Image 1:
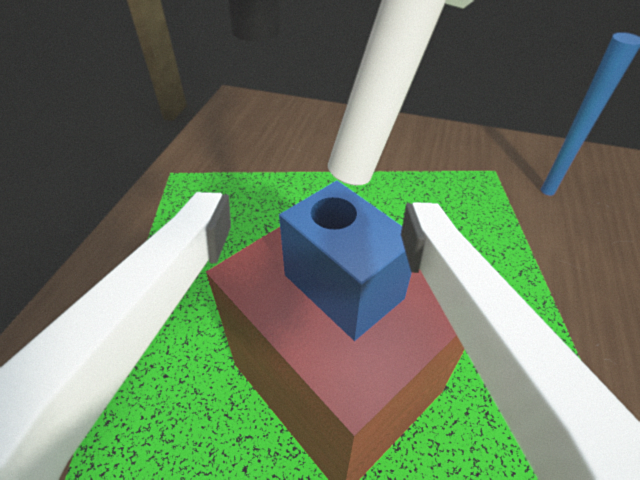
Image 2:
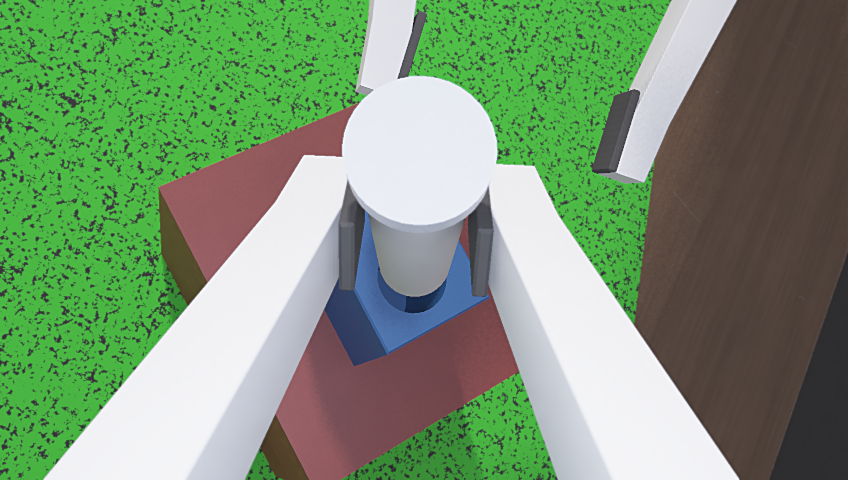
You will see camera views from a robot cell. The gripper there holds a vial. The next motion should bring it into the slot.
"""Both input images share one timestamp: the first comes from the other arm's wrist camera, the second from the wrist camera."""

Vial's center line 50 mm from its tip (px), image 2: (416, 220)
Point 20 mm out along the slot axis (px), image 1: (335, 177)
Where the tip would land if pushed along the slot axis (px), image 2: (393, 276)
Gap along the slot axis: 21.6 mm
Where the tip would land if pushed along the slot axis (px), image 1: (346, 211)
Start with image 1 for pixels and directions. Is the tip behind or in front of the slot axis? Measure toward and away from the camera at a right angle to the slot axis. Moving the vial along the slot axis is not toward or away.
Behind
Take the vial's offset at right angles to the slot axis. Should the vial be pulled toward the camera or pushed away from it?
pulled
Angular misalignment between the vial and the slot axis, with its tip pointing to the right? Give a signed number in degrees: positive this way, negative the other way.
-14.6
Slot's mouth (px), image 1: (333, 212)
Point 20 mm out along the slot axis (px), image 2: (433, 264)
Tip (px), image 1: (348, 172)
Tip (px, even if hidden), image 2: (414, 261)
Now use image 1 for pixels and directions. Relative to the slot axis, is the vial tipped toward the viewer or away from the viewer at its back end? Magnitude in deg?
Away, 6.5 degrees
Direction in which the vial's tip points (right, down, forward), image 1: [-0.26, 0.71, 0.65]
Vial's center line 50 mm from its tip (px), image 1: (394, 49)
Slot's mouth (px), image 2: (412, 277)
